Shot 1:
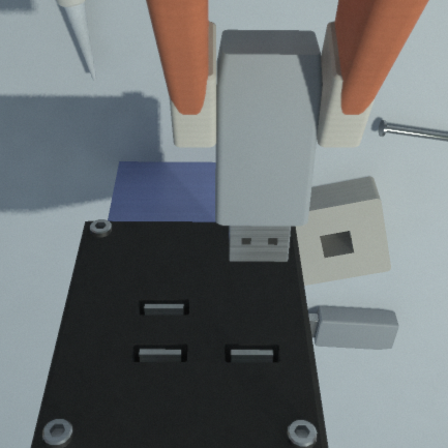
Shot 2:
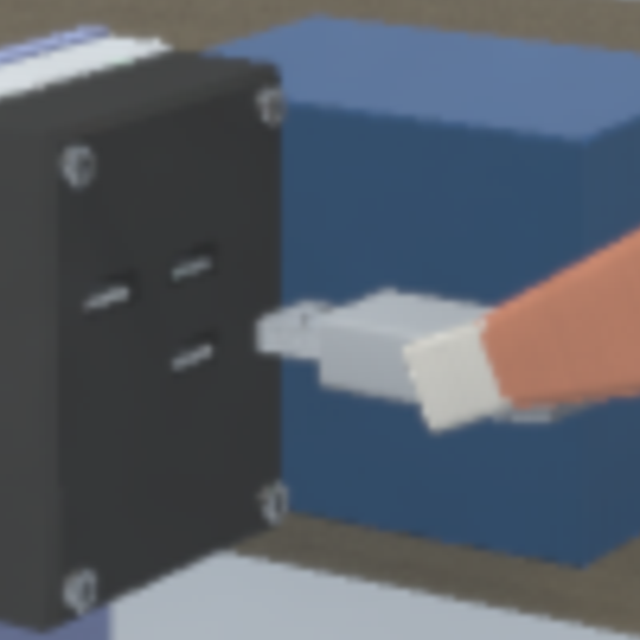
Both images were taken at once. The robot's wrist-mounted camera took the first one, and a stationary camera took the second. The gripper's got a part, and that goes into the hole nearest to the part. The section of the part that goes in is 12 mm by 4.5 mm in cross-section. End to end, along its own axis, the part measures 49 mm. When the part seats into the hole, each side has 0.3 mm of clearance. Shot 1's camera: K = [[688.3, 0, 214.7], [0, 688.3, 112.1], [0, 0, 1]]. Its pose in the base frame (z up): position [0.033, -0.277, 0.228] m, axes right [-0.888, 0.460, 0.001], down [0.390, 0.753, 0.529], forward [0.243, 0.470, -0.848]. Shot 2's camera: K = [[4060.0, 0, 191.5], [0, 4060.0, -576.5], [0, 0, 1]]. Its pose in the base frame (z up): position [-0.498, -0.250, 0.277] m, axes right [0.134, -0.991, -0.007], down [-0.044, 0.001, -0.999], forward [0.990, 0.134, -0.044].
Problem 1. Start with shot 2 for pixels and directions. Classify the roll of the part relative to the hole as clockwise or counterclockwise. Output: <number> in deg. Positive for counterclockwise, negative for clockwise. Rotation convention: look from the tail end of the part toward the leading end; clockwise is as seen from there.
0.0
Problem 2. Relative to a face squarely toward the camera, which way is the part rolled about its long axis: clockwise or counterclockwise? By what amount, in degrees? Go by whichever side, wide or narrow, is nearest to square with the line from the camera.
Unclear from this view: probably between 13.0 degrees counterclockwise and 45.0 degrees counterclockwise. A closer look or another angle would help.
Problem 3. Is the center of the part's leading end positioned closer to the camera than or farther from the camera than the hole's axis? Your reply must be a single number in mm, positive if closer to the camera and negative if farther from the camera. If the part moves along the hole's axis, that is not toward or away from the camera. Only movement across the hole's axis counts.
-0.1
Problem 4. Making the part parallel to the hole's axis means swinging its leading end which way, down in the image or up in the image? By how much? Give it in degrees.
up, 0.4 degrees
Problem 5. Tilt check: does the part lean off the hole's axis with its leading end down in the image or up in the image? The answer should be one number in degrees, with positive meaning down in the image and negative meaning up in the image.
0.4
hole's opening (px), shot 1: (252, 353)
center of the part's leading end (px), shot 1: (257, 254)
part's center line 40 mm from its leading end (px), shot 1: (267, 86)
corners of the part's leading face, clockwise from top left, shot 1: (228, 246), (285, 246), (287, 262), (228, 262)
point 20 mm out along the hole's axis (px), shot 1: (255, 291)
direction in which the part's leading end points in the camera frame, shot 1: [-0.01, 0.84, 0.54]
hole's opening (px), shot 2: (111, 293)
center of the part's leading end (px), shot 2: (282, 325)
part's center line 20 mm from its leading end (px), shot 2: (400, 346)
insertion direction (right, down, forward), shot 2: [-0.81, -0.02, 0.58]
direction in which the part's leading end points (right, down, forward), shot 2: [-0.81, -0.01, 0.58]
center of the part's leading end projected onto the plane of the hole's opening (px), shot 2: (111, 295)
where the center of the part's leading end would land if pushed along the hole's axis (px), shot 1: (252, 352)
